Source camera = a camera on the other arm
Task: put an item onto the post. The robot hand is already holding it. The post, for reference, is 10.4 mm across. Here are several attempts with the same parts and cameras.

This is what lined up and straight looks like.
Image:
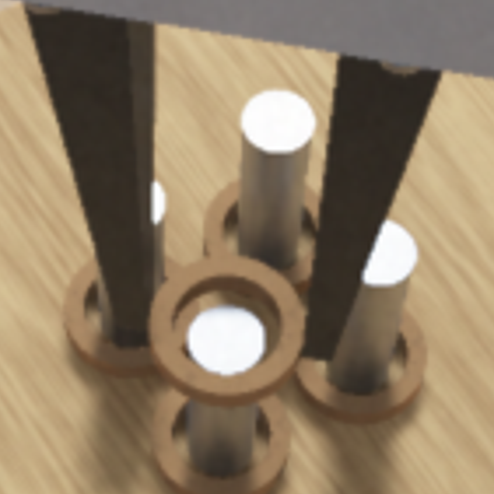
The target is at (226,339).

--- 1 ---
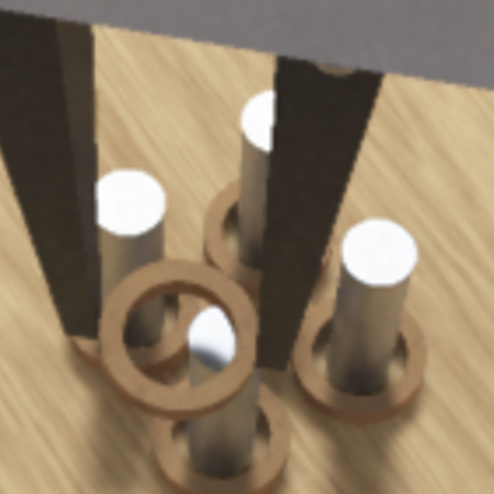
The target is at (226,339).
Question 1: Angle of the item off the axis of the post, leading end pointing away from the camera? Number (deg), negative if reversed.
6.4

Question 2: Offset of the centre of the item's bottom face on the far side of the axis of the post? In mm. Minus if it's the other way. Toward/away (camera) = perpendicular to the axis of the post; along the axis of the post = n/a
-5

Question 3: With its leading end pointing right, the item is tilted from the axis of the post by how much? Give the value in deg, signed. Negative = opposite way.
-3.4

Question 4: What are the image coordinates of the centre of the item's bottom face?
(177,345)

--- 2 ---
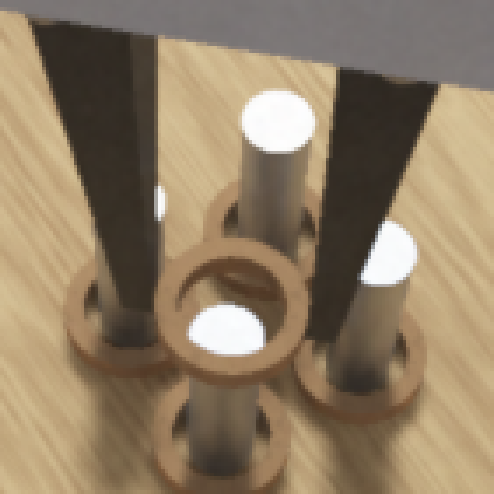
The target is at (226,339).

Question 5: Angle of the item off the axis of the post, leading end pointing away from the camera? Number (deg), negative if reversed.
-0.5

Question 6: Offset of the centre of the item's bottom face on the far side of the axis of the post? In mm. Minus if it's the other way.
3

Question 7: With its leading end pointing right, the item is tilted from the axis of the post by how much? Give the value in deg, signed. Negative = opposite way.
-0.2

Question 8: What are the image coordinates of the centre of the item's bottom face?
(231,320)

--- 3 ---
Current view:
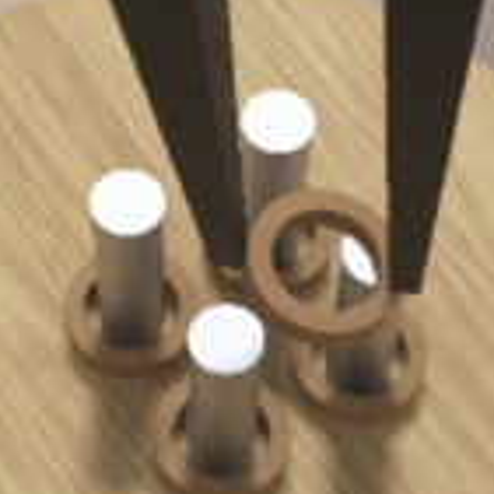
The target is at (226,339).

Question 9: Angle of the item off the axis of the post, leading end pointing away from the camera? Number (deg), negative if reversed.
0.1

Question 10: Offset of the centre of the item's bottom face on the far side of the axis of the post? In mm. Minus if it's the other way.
4

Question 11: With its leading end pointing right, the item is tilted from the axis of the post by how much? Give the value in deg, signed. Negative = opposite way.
-9.7

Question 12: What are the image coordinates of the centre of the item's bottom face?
(318,275)

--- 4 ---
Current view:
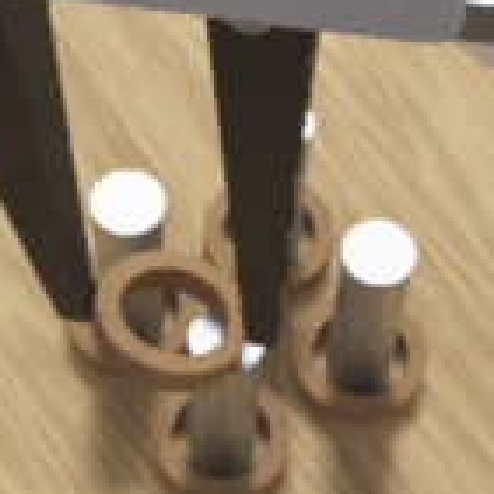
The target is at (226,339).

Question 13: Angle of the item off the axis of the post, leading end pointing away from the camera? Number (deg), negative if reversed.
-12.5

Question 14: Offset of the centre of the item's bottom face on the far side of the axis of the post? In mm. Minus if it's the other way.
-1

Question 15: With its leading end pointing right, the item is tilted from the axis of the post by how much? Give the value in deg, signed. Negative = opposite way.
-11.3

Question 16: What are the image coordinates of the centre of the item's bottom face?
(167,331)

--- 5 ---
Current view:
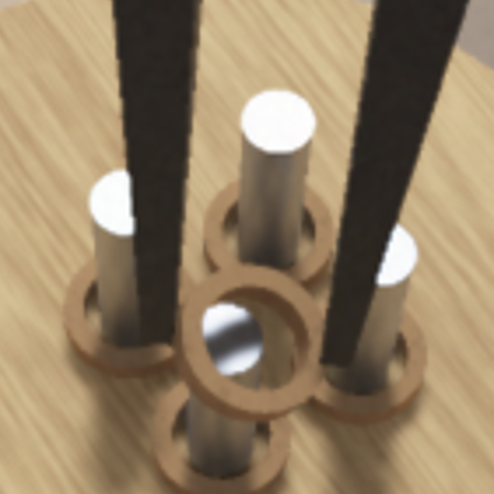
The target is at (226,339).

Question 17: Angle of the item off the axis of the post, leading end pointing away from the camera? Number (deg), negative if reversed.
3.9

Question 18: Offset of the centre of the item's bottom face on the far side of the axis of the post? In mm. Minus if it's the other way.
-3

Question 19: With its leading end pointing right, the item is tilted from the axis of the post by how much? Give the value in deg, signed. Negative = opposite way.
-16.9

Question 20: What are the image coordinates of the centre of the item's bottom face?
(246,349)

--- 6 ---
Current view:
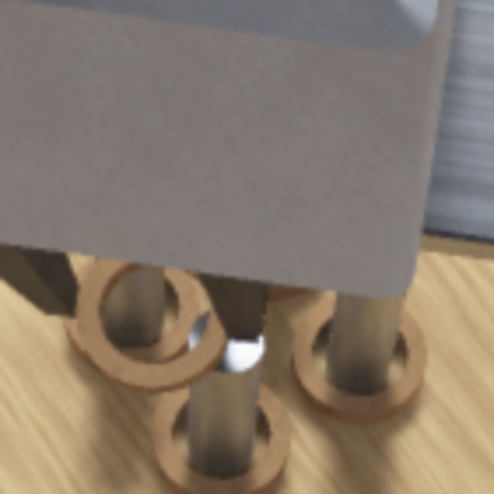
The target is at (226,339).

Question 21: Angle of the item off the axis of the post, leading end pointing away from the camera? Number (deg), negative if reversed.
12.5

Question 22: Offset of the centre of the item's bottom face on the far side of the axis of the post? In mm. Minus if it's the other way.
2

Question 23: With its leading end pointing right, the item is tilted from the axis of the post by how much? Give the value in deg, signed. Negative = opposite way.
5.2

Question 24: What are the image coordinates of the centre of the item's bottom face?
(157,318)

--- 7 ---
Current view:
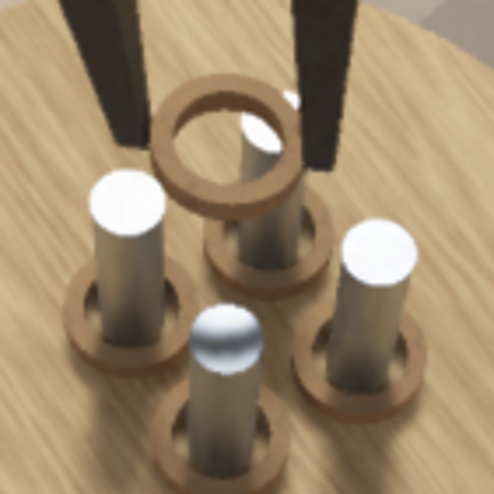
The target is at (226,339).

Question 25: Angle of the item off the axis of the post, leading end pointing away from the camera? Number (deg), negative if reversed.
-2.2

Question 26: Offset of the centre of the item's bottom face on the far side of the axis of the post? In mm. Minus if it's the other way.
21

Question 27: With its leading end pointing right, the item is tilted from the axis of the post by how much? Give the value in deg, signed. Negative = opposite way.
-2.2

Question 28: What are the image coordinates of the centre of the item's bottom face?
(227,156)
